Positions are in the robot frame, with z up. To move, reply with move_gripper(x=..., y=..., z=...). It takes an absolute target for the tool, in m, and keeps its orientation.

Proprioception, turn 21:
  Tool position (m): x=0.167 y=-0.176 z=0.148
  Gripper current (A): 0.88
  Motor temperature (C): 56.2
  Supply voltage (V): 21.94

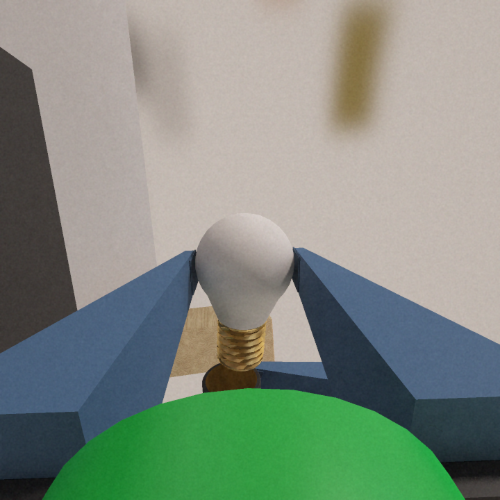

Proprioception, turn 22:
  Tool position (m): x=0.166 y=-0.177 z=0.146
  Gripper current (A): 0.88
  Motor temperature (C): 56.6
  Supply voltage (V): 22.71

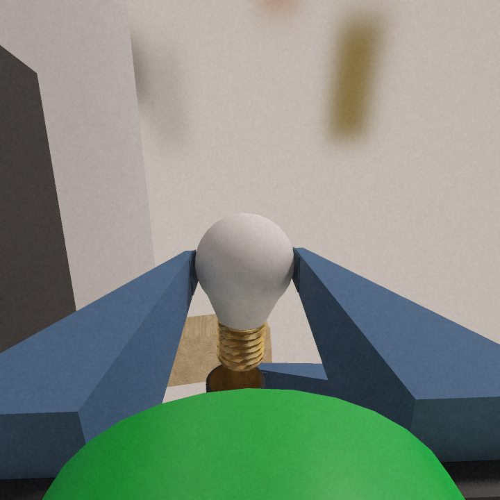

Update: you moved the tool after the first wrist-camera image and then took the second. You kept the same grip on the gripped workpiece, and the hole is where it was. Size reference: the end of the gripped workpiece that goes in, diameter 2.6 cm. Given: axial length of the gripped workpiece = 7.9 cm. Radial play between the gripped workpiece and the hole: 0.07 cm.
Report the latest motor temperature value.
56.6 C
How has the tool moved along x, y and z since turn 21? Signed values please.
x=-0.001 y=-0.001 z=-0.002
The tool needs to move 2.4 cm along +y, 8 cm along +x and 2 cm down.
move_gripper(x=0.246, y=-0.153, z=0.126)
